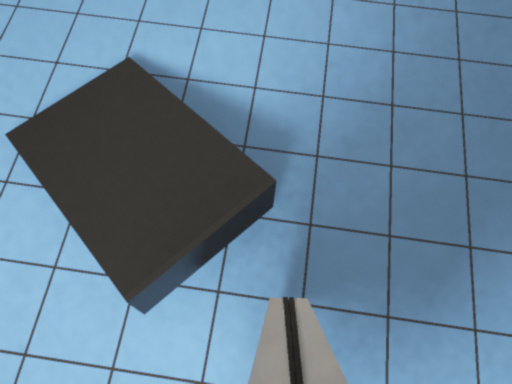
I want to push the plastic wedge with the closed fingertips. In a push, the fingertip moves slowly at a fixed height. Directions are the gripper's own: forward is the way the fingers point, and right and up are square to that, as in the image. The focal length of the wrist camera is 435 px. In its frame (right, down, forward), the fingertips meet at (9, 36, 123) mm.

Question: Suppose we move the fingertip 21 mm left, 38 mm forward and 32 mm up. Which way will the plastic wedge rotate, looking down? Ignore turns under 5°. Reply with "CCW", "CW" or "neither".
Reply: CCW

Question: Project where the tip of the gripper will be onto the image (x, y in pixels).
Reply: (222, 162)

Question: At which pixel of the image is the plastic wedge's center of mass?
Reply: (150, 183)

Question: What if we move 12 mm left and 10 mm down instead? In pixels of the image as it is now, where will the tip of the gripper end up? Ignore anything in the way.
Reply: (243, 345)
